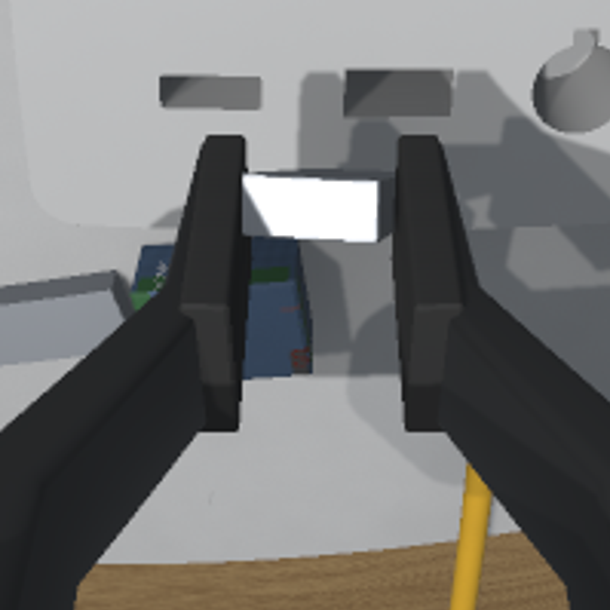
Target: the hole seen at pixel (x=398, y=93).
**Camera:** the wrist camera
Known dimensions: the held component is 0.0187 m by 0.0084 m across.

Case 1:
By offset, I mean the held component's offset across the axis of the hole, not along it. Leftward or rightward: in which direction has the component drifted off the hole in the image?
Leftward
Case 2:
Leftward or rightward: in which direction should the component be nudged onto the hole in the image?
Rightward
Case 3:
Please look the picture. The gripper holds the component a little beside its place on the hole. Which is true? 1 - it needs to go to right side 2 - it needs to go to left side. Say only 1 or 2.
1
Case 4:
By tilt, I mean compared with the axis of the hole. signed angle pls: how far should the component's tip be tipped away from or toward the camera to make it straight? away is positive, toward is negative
-30°
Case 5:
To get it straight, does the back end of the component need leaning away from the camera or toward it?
Away from the camera
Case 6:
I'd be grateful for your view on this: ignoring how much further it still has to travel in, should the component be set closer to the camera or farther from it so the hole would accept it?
closer
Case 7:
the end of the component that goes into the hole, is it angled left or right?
right
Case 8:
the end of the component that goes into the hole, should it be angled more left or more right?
left
